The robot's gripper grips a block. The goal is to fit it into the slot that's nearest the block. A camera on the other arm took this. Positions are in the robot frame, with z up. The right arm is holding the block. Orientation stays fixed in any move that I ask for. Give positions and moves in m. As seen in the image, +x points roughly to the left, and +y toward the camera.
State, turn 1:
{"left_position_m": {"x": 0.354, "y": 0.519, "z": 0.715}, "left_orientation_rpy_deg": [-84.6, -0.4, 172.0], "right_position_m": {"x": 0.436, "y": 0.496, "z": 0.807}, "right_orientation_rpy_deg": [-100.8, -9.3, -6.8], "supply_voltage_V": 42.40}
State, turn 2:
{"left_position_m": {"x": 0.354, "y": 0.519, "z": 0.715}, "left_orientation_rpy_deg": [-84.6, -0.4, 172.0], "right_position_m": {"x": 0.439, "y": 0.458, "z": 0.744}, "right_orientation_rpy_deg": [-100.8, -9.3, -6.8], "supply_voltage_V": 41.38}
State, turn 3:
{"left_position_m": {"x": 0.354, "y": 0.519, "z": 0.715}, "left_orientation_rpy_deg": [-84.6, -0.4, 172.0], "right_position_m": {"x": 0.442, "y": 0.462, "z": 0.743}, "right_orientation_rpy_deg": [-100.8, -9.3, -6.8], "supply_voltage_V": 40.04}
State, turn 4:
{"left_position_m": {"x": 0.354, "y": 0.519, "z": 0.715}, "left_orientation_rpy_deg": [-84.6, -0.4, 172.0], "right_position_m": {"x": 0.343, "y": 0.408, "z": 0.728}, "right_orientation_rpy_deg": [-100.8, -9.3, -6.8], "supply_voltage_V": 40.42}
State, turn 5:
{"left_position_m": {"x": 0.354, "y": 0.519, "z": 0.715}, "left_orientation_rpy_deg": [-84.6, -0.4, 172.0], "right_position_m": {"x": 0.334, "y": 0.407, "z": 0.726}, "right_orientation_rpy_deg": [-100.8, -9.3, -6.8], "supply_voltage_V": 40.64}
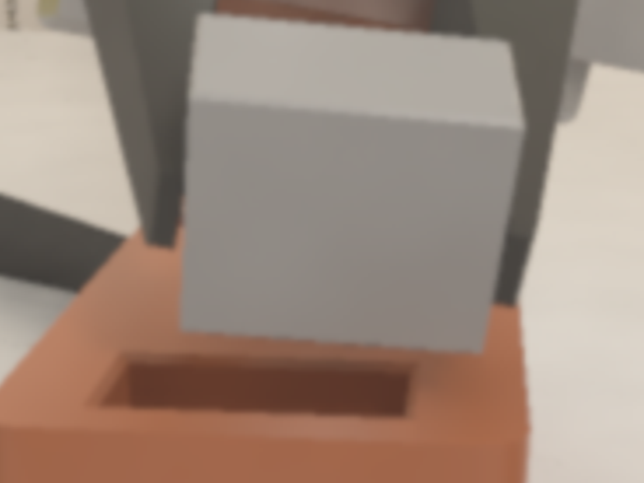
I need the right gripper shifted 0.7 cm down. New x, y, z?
{"x": 0.334, "y": 0.407, "z": 0.719}
